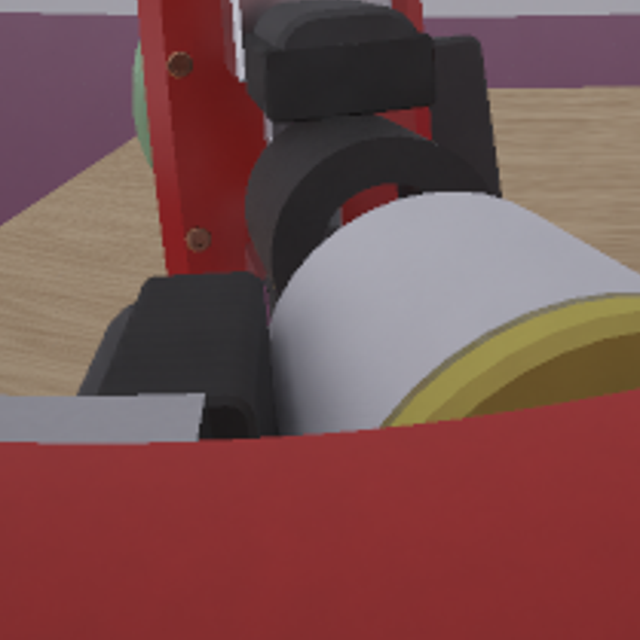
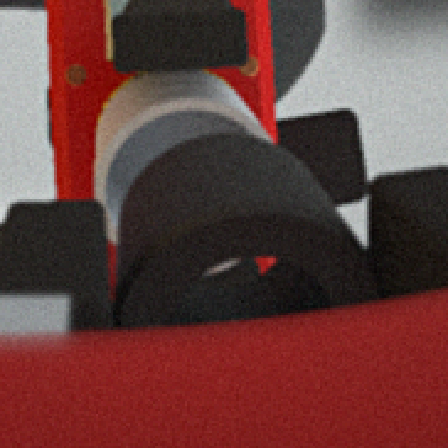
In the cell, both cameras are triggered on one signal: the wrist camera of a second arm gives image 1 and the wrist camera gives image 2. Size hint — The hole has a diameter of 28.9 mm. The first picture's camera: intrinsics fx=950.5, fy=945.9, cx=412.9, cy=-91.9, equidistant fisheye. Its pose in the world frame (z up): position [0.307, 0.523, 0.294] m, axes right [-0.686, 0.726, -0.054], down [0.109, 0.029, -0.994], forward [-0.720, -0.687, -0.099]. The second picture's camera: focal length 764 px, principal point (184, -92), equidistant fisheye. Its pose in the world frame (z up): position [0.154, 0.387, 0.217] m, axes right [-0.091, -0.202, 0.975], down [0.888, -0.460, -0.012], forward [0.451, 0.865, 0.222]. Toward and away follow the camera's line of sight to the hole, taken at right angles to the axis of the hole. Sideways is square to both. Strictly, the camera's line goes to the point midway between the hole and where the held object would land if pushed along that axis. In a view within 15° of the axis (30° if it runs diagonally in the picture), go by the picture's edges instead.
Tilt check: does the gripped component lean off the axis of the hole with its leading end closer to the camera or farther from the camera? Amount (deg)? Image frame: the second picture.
Farther, 1°
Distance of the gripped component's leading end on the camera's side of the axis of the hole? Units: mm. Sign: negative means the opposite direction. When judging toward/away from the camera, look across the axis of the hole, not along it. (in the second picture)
+2.7
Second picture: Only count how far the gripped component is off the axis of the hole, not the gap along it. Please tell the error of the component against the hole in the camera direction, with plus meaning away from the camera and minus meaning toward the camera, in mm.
-2.7 mm
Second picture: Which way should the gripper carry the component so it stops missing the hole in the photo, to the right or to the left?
It should carry it to the left.
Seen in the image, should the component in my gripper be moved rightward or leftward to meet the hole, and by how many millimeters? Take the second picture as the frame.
Leftward, 2.5 mm
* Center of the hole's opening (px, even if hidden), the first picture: (437, 356)
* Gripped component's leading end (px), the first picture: (391, 252)
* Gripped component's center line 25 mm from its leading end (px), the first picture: (345, 207)
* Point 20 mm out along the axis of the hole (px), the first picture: (379, 287)
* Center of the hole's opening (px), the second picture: (190, 191)
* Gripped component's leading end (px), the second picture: (223, 232)
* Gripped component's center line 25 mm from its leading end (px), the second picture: (249, 319)
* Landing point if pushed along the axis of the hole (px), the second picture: (199, 172)
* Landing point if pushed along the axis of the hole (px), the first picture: (470, 334)
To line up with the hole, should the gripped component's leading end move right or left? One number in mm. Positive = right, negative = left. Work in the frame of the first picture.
-3.6
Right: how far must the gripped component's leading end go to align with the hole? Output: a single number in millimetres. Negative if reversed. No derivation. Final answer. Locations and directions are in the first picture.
-3.6
